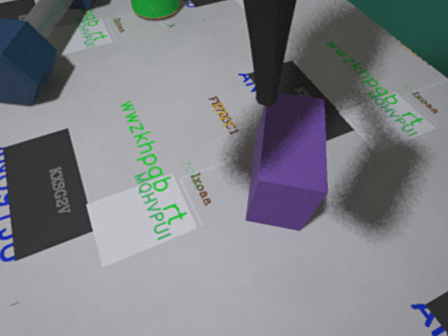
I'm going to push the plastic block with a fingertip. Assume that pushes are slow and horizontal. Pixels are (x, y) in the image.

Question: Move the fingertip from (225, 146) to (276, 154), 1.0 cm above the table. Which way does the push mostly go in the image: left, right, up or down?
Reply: right

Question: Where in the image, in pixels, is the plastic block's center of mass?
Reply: (283, 161)

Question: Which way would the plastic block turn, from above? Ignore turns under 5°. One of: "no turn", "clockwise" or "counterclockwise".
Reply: clockwise
